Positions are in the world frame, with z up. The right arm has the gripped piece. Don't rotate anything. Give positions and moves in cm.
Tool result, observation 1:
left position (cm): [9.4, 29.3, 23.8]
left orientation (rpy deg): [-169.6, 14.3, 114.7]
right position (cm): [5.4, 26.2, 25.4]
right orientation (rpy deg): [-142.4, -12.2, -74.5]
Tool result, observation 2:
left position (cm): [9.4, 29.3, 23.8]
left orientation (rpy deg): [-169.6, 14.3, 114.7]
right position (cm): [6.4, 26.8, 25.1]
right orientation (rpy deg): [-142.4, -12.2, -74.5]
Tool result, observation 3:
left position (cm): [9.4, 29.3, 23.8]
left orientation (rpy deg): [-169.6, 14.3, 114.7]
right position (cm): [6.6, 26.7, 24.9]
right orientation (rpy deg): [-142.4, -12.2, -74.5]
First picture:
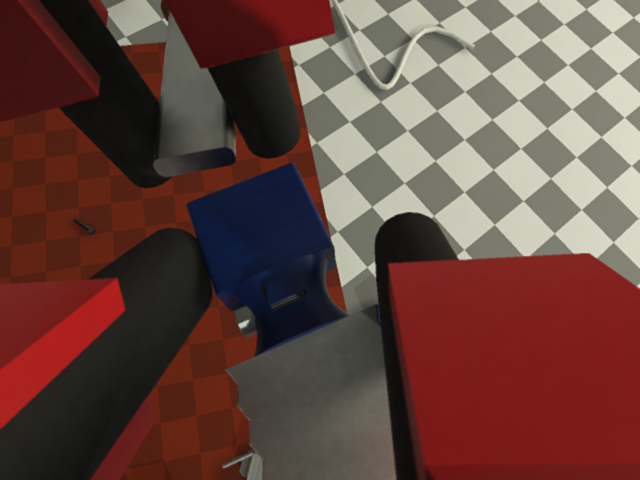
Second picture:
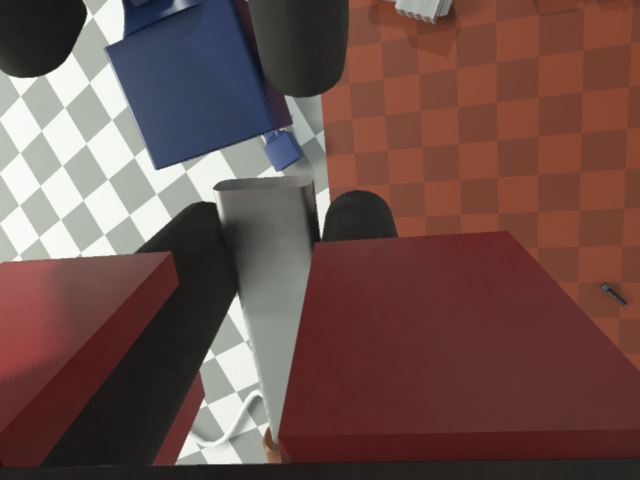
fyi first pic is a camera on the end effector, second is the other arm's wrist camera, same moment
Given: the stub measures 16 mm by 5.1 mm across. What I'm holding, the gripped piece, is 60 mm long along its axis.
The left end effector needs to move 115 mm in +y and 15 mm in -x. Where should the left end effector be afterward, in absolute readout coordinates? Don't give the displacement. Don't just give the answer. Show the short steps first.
Now at [9.4, 29.3, 23.8]
Move by [-1.5, 11.5, 0.0]
x: 9.4 - 1.5 = 7.9
y: 29.3 + 11.5 = 40.8
z: 23.8 + 0.0 = 23.8
Final answer: [7.9, 40.8, 23.8]

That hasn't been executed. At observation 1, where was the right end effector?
[5.4, 26.2, 25.4]
